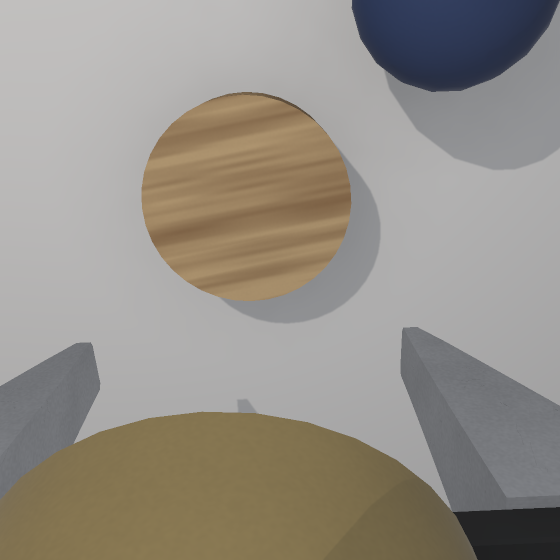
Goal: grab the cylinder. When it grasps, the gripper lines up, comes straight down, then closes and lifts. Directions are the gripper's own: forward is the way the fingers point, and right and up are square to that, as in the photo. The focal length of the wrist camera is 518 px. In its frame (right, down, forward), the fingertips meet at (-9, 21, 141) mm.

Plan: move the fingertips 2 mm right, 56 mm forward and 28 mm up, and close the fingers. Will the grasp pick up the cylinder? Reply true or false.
true
